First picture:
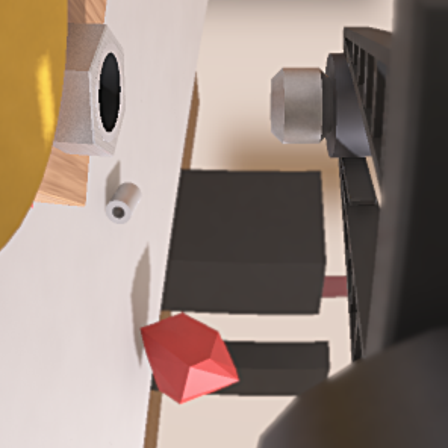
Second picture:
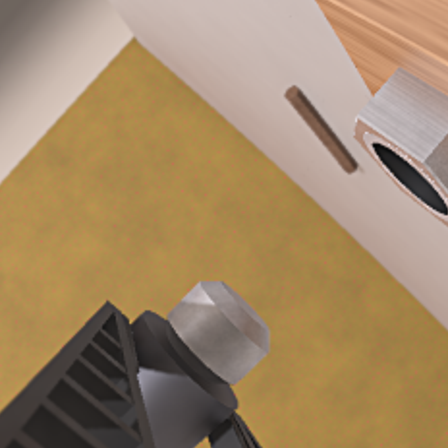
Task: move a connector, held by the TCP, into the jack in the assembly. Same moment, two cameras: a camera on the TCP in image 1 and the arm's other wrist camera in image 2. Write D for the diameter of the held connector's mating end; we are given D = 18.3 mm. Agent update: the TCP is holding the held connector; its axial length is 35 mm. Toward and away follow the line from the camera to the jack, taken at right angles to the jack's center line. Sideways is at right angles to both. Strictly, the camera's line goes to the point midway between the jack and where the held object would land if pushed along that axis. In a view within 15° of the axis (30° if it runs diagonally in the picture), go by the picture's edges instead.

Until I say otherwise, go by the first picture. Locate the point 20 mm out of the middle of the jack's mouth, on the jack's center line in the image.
x=195, y=95
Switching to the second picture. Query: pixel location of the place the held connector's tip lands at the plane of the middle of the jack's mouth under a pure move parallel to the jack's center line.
x=382, y=157
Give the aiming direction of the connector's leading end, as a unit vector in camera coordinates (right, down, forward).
[0.68, -0.72, -0.16]
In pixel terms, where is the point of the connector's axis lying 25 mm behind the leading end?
x=150, y=398
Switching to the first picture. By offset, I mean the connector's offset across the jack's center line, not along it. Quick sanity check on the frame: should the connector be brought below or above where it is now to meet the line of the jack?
Above
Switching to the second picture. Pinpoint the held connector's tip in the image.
x=245, y=305
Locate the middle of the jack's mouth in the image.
x=410, y=178
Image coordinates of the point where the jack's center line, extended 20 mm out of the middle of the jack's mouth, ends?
x=336, y=261
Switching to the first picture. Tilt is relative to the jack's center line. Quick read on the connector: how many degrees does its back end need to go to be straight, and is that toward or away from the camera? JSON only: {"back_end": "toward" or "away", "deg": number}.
{"back_end": "toward", "deg": 2}
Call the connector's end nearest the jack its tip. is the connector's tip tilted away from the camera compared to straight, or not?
no
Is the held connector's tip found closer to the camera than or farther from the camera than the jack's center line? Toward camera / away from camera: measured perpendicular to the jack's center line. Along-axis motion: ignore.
farther
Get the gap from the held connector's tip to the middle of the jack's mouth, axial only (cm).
3.71 cm
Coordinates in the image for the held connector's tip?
x=271, y=105
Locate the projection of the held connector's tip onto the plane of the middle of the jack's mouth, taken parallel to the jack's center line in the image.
x=117, y=101
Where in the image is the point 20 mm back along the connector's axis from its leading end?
x=354, y=104
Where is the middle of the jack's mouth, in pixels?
x=110, y=92
